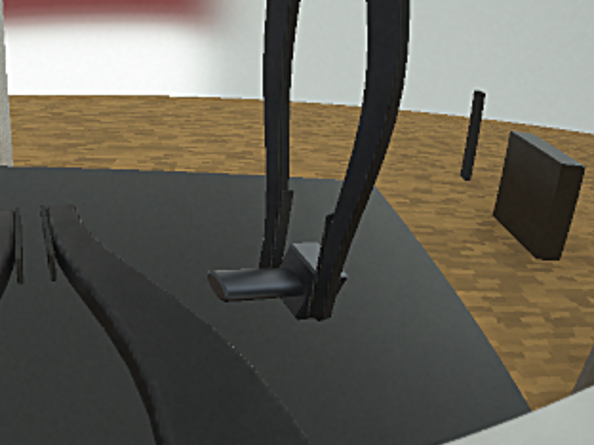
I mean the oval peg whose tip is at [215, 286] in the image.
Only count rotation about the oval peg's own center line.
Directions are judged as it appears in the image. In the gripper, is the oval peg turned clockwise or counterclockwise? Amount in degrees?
clockwise, 15.6°
